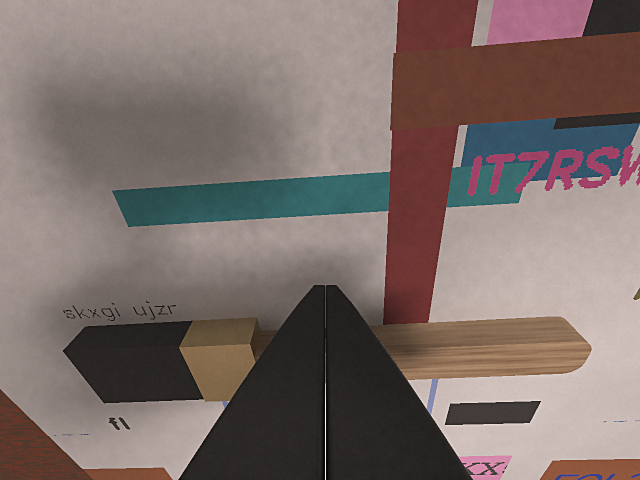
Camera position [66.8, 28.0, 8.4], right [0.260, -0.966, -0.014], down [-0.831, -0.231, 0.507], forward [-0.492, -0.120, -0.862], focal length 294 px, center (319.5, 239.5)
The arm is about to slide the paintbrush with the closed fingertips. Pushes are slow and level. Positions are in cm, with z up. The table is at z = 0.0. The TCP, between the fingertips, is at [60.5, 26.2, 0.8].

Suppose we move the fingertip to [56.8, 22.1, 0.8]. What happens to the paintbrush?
It slides, and turns clockwise by about 15° (seen from above).

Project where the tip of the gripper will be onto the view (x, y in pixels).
[397, 380]

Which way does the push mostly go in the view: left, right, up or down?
down

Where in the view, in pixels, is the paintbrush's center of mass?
[289, 357]

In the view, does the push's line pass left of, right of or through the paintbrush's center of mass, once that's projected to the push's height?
Right of it
